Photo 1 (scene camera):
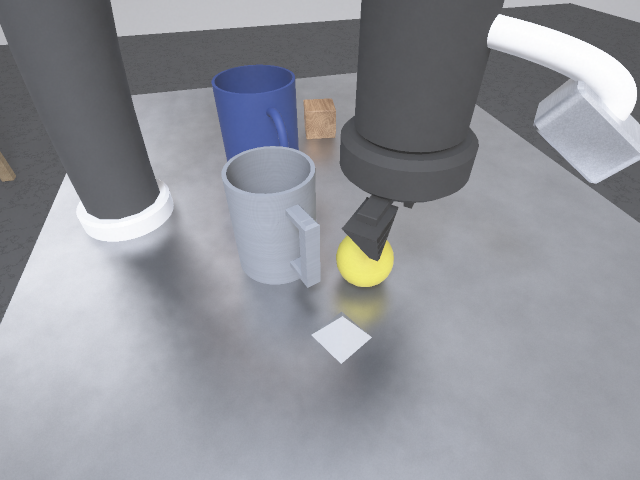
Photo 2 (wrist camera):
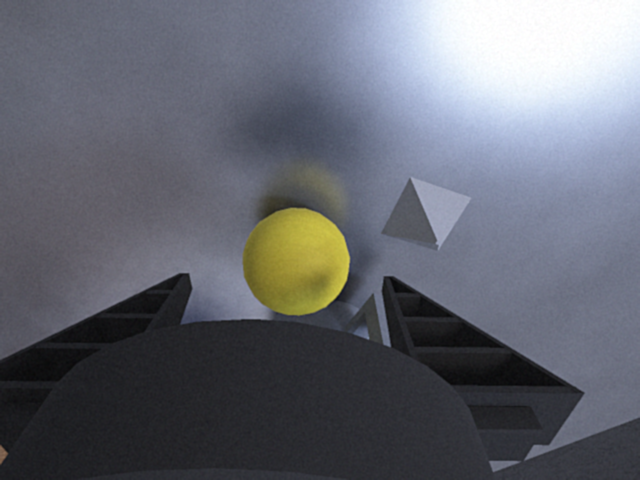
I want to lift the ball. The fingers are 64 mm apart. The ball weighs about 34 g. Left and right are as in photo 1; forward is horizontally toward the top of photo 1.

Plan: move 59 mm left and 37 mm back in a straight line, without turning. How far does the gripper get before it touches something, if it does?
All the way
